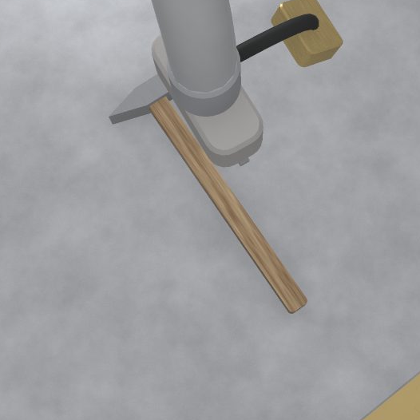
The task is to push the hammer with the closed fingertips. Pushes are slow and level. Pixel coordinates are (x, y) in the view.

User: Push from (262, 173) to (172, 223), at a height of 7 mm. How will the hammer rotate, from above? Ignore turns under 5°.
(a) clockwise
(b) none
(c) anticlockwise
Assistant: a
